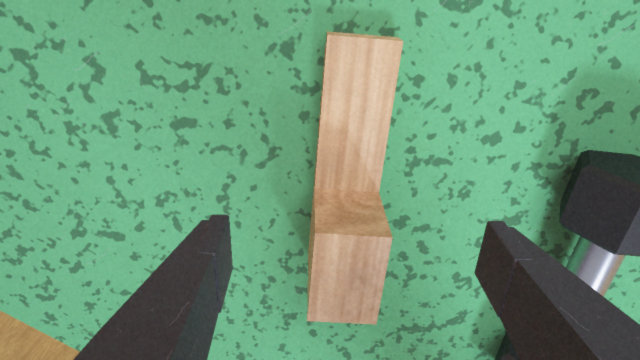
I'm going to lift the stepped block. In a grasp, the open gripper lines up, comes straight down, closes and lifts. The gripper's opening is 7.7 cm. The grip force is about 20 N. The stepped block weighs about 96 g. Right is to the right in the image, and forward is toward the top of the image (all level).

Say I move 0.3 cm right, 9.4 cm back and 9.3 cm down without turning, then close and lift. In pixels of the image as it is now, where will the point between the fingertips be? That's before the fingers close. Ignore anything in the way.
(341, 284)

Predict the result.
It's held firmly, and lifts cleanly.
